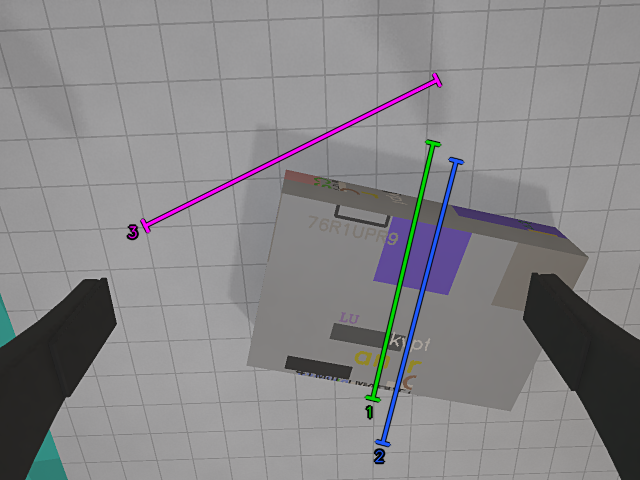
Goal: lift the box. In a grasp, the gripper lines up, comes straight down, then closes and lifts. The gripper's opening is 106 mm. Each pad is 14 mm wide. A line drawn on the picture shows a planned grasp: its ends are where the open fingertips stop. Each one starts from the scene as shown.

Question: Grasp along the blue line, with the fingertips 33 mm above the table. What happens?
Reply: The fingers miss it, and close on air.

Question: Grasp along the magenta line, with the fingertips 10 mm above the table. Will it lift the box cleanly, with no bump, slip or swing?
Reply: No
